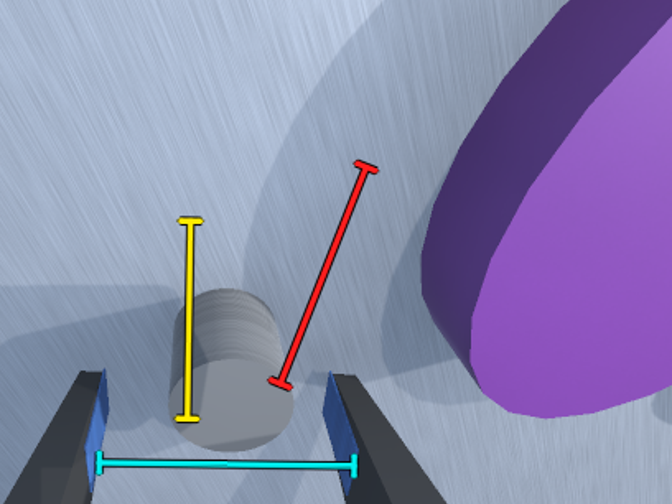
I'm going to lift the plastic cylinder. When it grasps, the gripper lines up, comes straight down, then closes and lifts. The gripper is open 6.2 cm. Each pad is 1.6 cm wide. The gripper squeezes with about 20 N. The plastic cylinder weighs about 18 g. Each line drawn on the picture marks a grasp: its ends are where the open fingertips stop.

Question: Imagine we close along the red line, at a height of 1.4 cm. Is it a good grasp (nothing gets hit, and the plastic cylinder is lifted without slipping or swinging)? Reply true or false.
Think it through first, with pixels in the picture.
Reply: Open fingertips: [280, 383] and [366, 167]
Way in: a finger hits the plastic cylinder at [283, 428].
Answer: false
